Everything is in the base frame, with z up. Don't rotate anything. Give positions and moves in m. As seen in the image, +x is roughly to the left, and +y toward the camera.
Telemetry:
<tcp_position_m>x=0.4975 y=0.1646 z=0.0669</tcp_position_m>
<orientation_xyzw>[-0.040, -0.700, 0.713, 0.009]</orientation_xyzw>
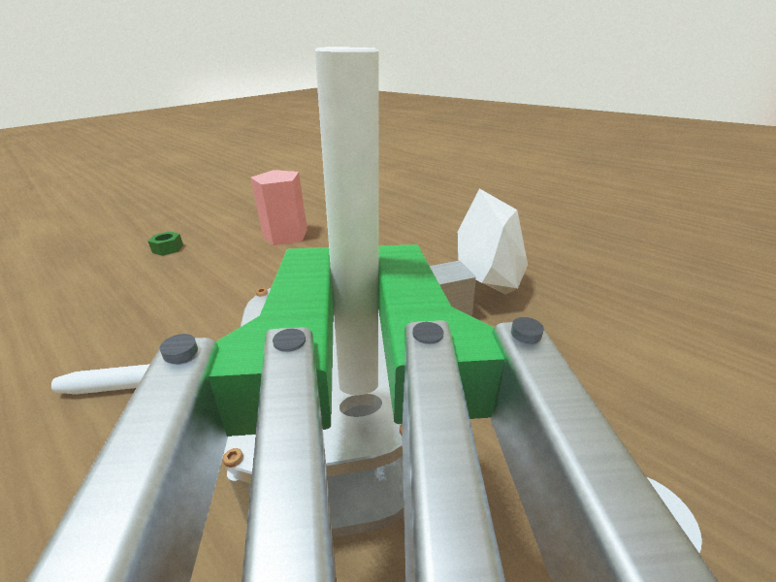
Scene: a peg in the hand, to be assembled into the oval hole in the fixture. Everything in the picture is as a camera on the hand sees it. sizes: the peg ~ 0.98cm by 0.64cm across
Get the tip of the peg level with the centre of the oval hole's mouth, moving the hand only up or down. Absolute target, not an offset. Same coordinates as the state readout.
x=0.4975 y=0.1646 z=0.0600
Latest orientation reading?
[-0.040, -0.700, 0.713, 0.009]
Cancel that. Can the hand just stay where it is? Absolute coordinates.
x=0.4975 y=0.1646 z=0.0669
